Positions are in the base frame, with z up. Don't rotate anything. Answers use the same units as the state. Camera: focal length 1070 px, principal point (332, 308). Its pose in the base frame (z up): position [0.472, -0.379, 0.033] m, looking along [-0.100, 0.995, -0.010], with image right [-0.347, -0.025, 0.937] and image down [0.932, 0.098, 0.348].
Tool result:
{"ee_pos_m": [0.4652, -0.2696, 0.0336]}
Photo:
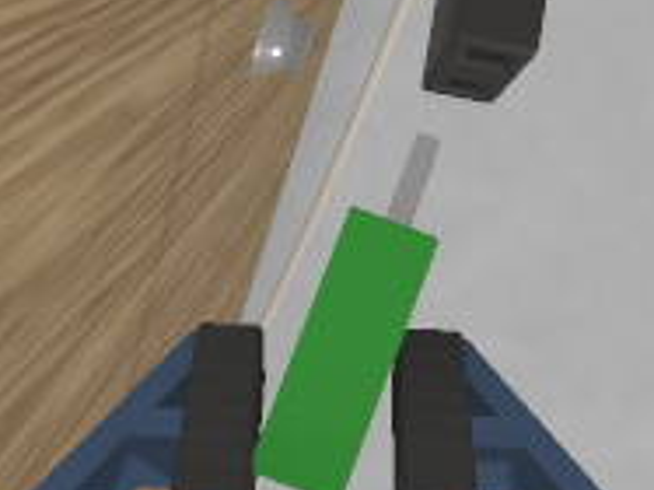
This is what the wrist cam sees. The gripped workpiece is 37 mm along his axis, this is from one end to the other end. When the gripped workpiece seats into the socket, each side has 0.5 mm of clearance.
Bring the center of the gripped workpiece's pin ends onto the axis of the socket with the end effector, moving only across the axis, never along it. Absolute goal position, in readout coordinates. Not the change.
[0.4648, -0.2871, 0.0355]
